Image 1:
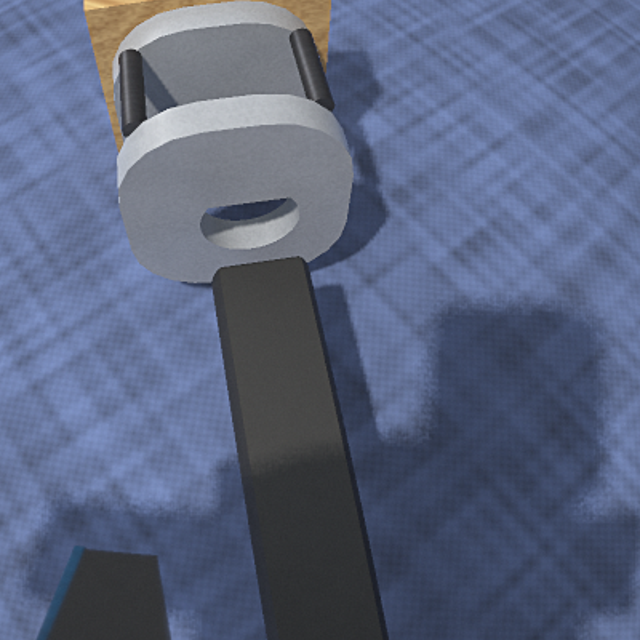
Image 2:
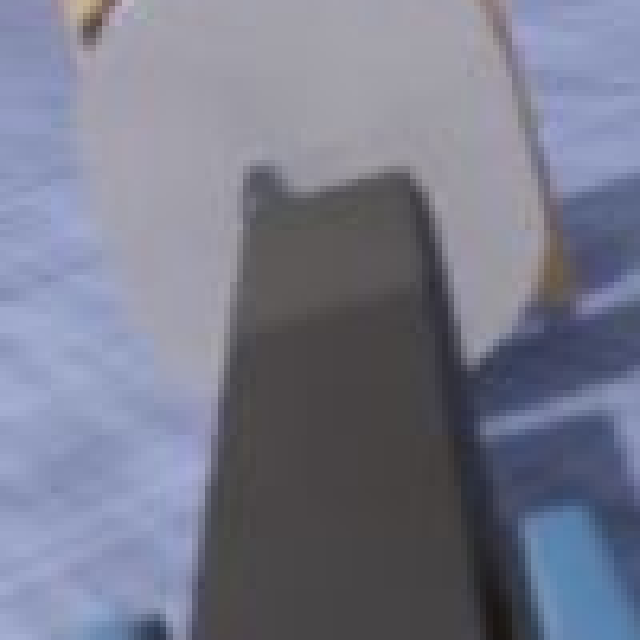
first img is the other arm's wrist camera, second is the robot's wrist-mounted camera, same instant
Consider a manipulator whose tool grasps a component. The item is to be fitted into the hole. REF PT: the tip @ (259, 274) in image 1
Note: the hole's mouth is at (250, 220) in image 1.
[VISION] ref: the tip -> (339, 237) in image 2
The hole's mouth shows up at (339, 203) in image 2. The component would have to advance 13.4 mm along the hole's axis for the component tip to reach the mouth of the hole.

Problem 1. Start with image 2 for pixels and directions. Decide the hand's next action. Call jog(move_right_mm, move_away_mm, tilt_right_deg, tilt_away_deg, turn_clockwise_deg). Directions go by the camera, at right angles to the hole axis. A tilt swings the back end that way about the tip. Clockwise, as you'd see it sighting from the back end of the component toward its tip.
jog(0.0, 0.0, 0, 0, 0)
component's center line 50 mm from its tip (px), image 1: (305, 519)
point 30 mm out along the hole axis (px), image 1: (273, 348)
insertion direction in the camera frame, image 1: [-0.14, -0.85, 0.51]
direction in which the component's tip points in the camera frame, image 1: [-0.15, -0.85, 0.51]
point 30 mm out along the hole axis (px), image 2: (341, 288)
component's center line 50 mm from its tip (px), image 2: (346, 418)
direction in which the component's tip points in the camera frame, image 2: [0.03, -0.22, 0.97]
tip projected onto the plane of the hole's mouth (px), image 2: (338, 202)
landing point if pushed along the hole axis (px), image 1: (250, 220)
